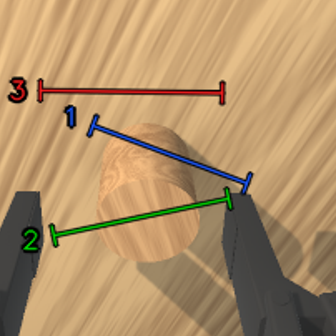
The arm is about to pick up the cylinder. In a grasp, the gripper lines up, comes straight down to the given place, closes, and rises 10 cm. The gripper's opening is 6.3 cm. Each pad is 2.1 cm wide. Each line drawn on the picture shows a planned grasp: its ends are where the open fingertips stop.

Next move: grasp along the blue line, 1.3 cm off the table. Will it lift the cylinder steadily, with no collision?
Yes
